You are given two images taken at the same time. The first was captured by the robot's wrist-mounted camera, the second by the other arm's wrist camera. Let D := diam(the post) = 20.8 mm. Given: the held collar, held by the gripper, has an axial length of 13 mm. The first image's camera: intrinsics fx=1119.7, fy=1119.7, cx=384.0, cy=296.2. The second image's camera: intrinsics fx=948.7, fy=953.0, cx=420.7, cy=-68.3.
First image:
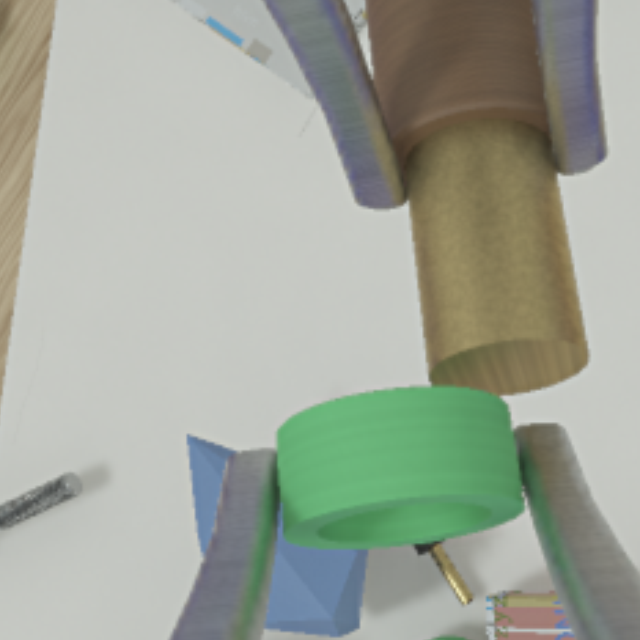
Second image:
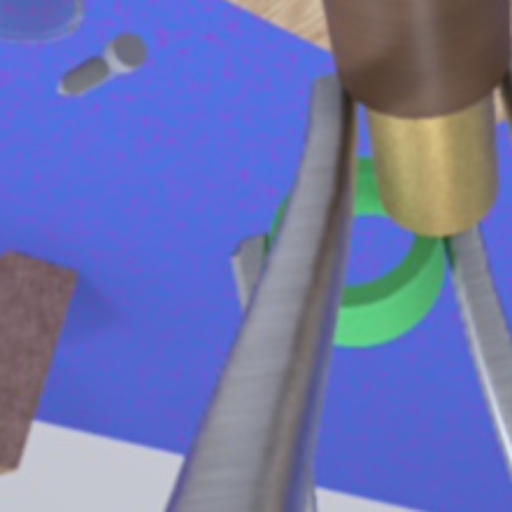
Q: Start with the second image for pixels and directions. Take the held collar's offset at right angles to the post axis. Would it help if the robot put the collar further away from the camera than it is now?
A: Yes
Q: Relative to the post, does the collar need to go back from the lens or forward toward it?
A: Back from the lens, 1 mm.
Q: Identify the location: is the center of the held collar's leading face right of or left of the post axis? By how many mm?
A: 15 mm left
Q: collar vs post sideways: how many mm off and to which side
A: 15 mm, left
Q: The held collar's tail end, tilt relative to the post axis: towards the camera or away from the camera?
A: Away
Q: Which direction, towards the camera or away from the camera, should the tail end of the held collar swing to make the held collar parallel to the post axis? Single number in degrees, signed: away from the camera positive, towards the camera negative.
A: -2
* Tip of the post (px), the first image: [508, 369]
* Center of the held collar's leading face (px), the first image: [392, 423]
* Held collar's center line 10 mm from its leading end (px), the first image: [402, 501]
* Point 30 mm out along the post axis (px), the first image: [543, 608]
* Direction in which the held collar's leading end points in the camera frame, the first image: [-0.11, -0.92, 0.38]
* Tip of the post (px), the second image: [438, 182]
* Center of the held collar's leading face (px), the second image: [353, 226]
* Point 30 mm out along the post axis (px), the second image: [449, 281]
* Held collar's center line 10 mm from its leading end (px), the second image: [361, 257]
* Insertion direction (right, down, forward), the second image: [-0.08, -0.78, -0.62]
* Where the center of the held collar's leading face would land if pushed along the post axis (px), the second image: [349, 206]
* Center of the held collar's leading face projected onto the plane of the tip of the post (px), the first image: [388, 382]
